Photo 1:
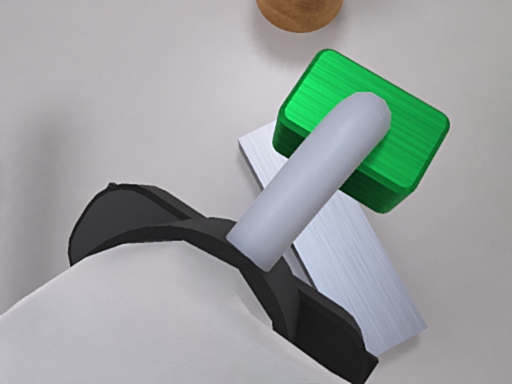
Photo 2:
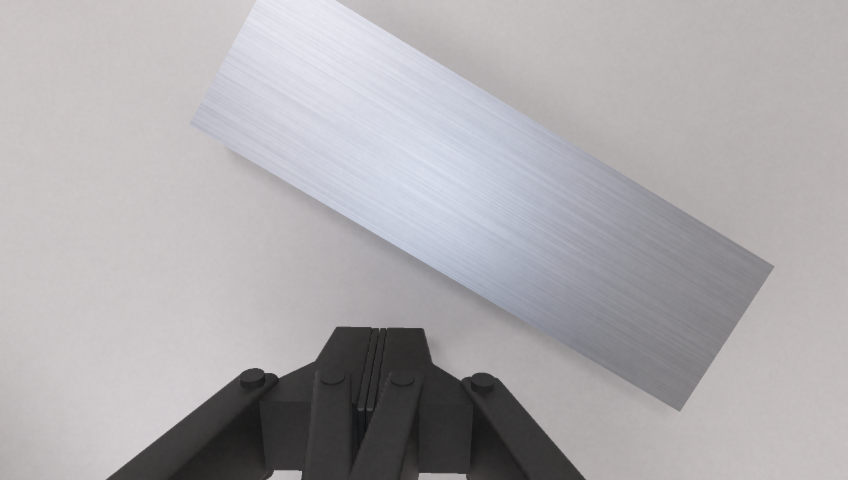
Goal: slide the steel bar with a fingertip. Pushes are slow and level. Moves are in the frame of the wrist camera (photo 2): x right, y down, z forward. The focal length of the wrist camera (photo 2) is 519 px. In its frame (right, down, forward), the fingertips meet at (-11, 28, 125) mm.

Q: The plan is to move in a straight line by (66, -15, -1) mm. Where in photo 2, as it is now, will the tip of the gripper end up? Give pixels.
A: (657, 295)

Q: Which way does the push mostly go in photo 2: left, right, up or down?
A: right

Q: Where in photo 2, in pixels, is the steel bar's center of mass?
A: (480, 196)

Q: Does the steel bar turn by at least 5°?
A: Yes.
